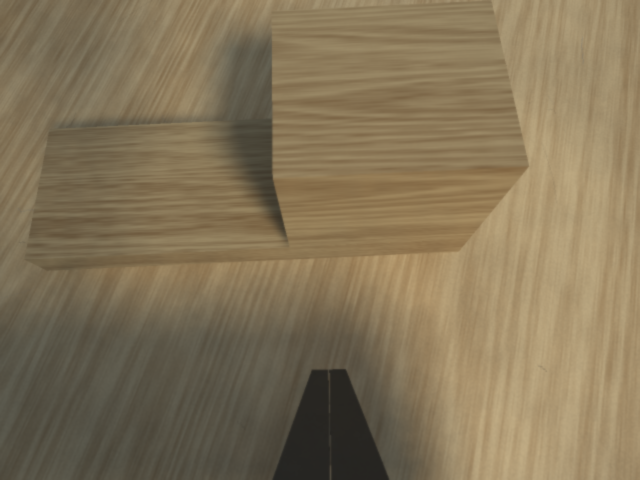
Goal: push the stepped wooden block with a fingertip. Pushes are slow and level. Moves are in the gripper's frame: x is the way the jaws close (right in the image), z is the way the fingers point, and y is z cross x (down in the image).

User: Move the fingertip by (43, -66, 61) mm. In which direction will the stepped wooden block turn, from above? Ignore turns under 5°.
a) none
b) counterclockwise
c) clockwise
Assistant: b
